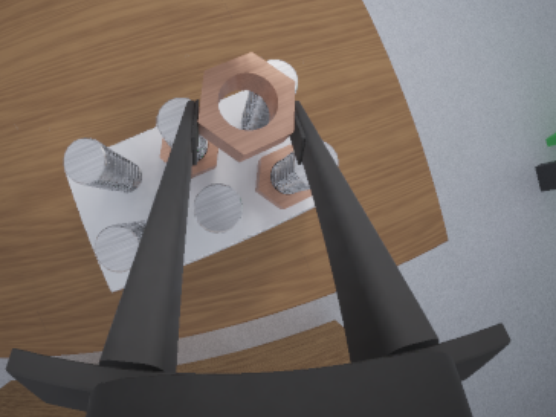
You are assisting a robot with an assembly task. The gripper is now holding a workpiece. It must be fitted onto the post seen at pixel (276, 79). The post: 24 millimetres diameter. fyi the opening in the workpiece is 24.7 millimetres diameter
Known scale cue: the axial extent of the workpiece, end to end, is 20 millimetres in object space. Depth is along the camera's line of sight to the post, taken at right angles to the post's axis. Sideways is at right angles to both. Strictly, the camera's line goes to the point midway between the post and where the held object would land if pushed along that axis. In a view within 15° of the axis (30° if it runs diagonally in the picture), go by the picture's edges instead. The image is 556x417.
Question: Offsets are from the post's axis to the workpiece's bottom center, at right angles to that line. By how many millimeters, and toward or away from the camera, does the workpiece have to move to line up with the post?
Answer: 26.0 mm away from the camera.
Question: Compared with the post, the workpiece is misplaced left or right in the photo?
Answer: Left
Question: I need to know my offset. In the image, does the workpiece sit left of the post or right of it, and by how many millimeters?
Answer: Left of it, 8.6 mm
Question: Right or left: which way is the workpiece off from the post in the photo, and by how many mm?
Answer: Left, 8.6 mm
